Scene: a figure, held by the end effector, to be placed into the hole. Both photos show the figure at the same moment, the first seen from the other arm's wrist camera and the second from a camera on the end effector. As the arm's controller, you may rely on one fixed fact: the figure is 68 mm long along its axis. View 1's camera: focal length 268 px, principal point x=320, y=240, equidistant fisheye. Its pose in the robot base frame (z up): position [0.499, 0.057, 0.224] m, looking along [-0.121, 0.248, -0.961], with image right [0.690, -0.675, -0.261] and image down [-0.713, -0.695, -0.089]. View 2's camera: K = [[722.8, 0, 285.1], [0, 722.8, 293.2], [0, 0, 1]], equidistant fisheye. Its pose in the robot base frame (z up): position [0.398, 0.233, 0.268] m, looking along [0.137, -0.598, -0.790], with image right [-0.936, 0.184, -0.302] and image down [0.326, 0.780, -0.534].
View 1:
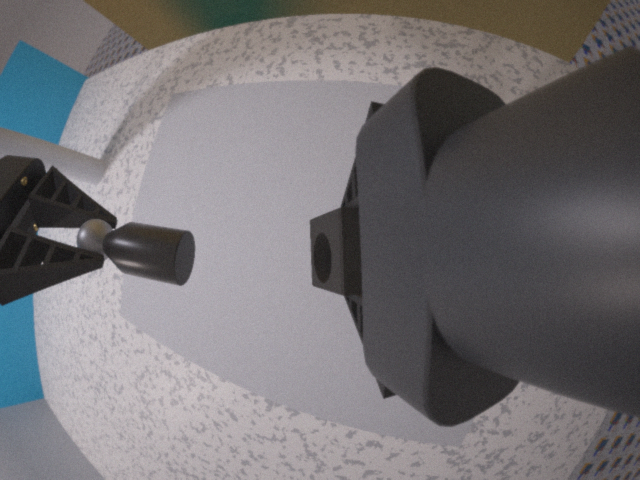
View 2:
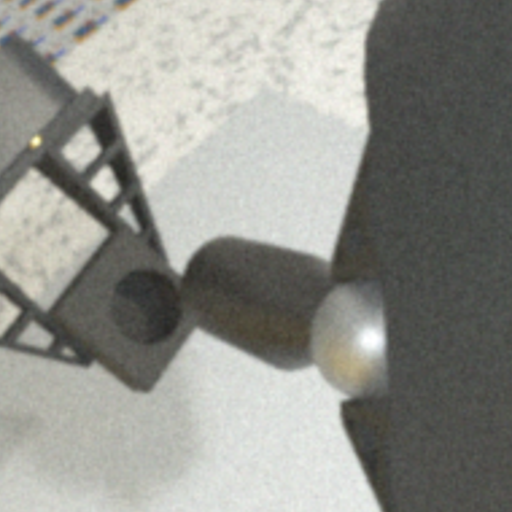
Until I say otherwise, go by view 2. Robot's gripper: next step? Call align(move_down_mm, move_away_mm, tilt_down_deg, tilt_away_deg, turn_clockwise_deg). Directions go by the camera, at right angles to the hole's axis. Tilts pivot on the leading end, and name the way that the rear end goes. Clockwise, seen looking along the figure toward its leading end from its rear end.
align(0.4, 2.7, -17, 0, 0)
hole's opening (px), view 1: x=321, y=257
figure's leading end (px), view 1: x=185, y=258
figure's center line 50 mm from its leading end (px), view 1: x=104, y=242
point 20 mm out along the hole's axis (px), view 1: x=283, y=259
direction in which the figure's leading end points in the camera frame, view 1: [0.98, 0.14, 0.11]
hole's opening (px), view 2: x=147, y=306
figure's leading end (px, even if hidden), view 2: x=225, y=285
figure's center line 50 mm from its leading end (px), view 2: x=349, y=331
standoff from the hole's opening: 67.3 mm
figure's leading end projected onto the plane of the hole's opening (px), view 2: x=139, y=306
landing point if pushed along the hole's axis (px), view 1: x=323, y=254
